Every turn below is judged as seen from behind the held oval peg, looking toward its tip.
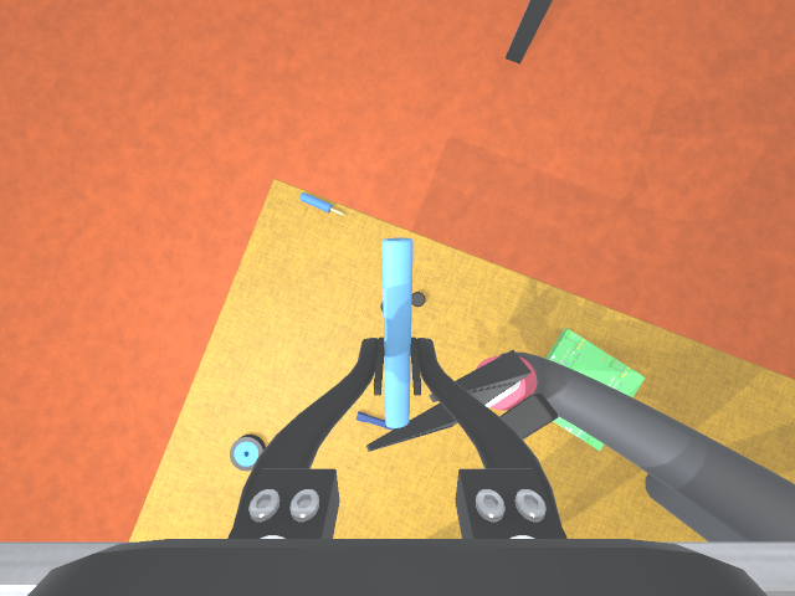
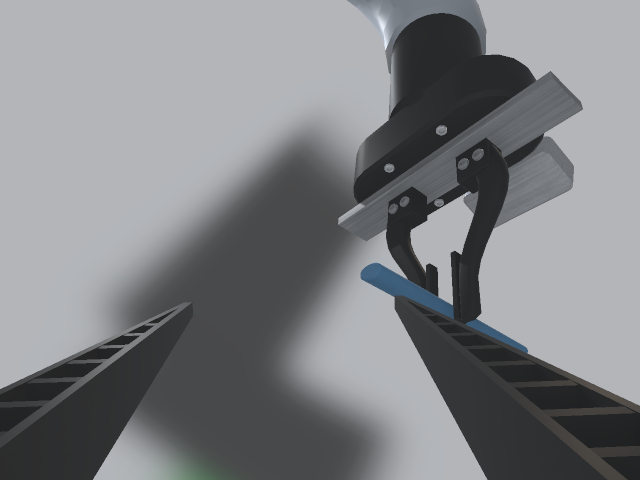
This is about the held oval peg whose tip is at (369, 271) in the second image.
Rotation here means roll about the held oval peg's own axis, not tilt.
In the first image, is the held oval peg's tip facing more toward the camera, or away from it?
away

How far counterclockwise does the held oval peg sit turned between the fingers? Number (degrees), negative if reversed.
12.8
